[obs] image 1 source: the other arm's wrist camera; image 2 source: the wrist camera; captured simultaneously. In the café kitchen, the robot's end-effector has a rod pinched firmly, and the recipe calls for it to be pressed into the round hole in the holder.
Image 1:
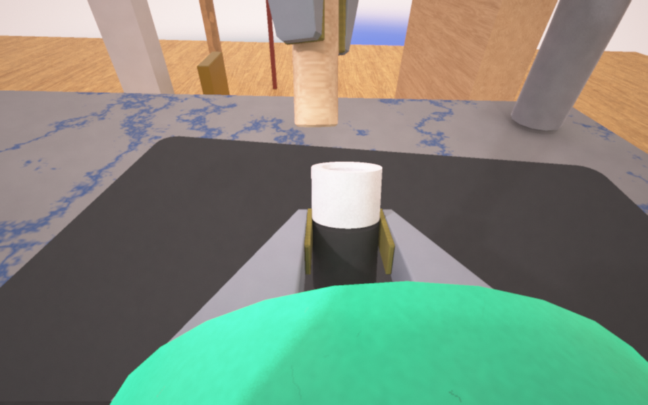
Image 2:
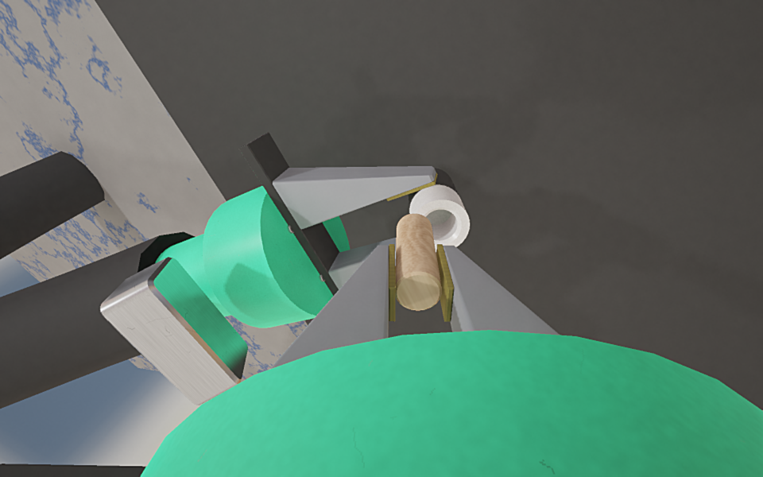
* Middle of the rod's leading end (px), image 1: (316, 126)
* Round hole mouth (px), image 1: (346, 166)
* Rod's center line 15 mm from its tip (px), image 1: (315, 75)
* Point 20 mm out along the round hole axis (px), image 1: (347, 108)
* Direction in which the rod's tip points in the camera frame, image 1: [0.01, 0.96, 0.29]
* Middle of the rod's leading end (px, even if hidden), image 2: (414, 228)
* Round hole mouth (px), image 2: (440, 226)
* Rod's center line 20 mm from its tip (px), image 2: (415, 254)
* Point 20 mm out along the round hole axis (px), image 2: (446, 249)
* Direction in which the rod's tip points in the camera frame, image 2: [0.05, -0.46, 0.88]
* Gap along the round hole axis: 14.3 mm
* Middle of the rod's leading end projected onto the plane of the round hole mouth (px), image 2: (412, 214)
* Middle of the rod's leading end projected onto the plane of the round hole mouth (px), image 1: (316, 170)
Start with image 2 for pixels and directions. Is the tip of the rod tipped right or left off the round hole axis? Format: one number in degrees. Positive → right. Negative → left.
1
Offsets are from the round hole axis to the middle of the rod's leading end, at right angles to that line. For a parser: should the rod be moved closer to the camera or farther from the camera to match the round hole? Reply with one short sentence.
It should be moved farther from the camera.
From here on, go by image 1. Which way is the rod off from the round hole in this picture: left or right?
left
